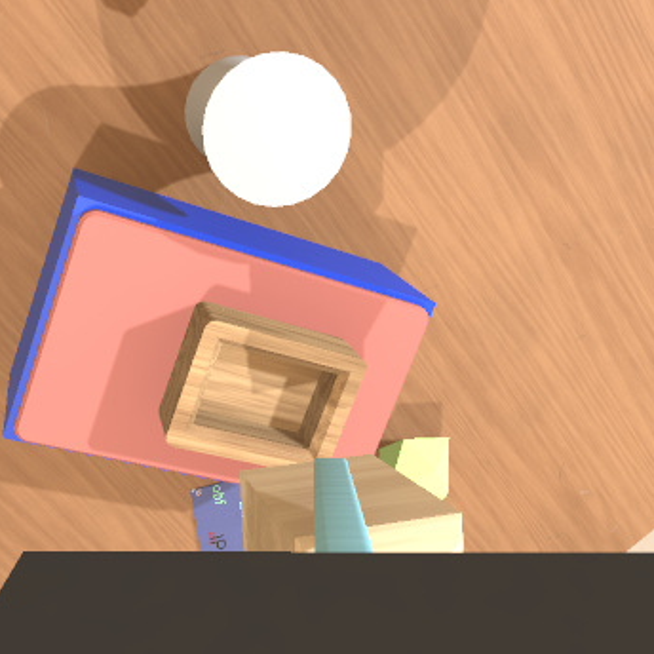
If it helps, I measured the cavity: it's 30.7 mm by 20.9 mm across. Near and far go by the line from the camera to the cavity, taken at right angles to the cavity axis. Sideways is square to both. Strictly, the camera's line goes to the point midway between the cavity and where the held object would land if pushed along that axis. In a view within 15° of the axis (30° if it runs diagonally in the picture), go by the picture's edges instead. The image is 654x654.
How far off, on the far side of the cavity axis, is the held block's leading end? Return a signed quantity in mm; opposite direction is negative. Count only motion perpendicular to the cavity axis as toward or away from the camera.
2.0
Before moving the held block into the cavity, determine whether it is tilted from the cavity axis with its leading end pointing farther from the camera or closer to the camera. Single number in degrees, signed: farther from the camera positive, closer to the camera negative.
13
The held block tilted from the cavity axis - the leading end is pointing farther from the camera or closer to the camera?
Farther
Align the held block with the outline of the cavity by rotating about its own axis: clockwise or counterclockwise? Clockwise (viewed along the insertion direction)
Clockwise
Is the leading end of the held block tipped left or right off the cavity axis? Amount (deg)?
Left, 7°
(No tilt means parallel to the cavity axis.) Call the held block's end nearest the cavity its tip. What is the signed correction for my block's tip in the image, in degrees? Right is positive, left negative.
7°
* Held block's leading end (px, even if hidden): (308, 504)
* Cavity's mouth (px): (268, 402)
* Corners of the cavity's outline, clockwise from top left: (223, 347), (340, 377), (310, 453), (194, 427)
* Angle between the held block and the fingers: 18°
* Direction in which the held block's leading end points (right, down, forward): [-0.25, -0.03, 0.97]
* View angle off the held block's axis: 24°
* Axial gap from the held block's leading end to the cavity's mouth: 39.3 mm
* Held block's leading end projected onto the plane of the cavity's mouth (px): (260, 415)
